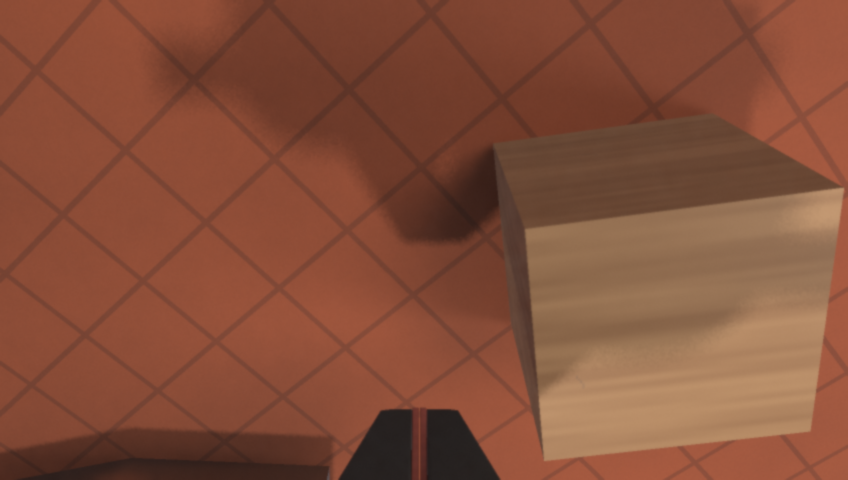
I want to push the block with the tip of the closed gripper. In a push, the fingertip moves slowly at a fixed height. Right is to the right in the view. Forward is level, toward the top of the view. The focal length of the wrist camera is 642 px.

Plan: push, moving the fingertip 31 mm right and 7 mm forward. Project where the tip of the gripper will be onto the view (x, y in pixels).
(577, 389)

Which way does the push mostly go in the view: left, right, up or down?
right

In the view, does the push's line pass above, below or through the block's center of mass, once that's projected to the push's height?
Below it

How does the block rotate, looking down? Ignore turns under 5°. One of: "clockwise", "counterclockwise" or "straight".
counterclockwise
